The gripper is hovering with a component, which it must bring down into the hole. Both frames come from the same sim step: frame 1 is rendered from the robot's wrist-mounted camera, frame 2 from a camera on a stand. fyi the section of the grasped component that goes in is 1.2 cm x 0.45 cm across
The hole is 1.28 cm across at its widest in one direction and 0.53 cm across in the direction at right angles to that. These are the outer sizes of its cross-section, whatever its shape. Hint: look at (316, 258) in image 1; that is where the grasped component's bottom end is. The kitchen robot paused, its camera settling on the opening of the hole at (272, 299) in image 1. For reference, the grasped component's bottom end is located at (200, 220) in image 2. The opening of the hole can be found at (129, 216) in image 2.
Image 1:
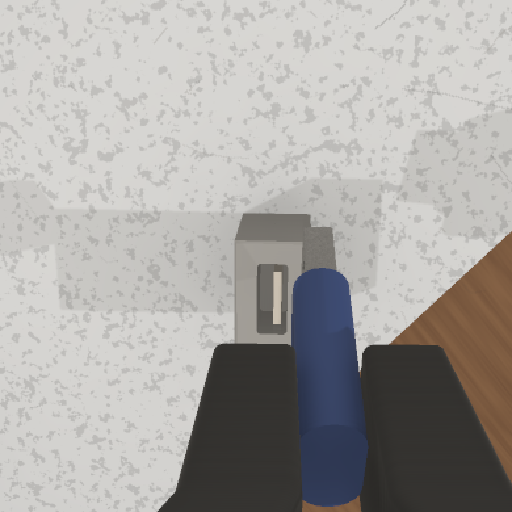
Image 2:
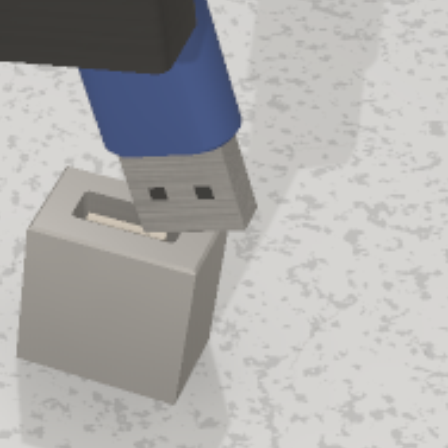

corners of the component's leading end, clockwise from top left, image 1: (303, 226), (332, 226), (328, 287), (300, 287)
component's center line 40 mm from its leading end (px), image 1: (330, 462)
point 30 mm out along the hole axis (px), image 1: (264, 371)
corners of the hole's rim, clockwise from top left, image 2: (85, 190), (189, 217), (174, 244), (70, 215)
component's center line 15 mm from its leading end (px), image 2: (166, 113)
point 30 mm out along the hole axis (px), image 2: (156, 8)
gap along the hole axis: 8.3 mm
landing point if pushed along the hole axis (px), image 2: (191, 275)
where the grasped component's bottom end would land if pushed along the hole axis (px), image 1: (315, 244)
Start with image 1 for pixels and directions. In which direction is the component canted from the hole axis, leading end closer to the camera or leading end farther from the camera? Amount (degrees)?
closer, 21°
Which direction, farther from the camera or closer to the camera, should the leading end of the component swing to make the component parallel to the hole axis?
farther
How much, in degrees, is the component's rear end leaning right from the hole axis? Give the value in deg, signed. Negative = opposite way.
+2
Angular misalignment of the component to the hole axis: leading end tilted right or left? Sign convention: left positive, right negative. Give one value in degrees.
+2
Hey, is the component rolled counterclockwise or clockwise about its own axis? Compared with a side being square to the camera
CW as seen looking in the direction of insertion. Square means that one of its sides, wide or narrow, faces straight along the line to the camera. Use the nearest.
clockwise
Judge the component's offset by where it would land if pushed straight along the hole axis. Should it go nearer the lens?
No
